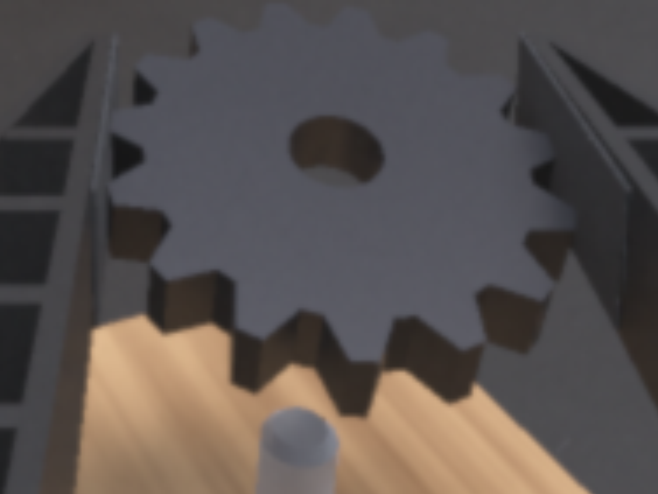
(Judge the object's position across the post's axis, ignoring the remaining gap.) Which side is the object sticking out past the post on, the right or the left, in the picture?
right

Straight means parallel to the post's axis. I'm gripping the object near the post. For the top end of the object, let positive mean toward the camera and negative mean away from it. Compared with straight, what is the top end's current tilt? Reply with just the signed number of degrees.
16

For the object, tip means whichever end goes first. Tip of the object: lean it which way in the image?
Right

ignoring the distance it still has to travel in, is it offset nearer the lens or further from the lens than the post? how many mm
further from the lens, 3 mm

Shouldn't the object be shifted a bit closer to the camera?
Yes

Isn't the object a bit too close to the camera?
No
